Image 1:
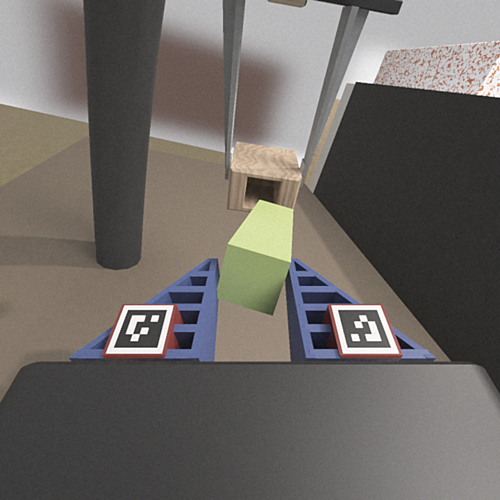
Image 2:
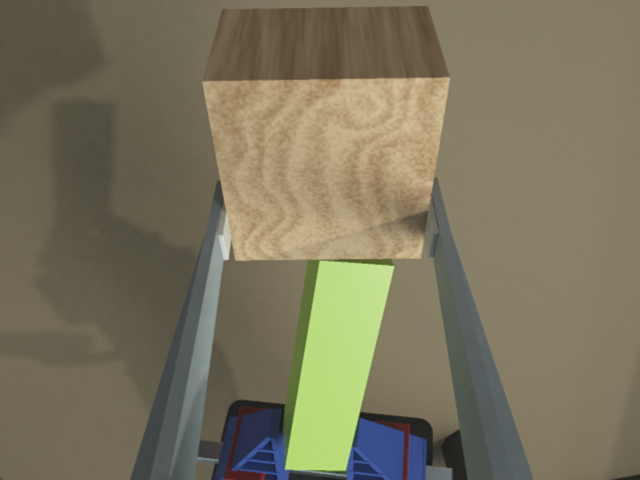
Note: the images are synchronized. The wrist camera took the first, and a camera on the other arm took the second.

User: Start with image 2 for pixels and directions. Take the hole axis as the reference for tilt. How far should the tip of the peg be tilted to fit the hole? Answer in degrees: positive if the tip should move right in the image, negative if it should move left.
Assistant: -9°
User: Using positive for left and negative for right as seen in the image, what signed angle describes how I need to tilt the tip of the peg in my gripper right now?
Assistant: 9°
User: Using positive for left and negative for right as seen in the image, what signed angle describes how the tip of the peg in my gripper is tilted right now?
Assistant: -9°
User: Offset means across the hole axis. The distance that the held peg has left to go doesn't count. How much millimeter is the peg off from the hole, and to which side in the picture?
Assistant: 8.9 mm to the right
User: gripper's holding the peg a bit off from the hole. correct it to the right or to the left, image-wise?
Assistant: to the left
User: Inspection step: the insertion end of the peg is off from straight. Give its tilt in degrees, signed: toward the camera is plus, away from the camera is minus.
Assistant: -18°
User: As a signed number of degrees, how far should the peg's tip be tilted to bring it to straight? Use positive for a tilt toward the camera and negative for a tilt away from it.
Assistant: +18°
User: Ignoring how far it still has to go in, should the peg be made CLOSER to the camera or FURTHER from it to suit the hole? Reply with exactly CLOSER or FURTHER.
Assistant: CLOSER
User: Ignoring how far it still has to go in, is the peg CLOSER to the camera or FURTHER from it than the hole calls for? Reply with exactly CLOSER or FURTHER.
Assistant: FURTHER
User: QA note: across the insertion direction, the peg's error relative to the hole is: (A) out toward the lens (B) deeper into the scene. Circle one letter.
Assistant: B
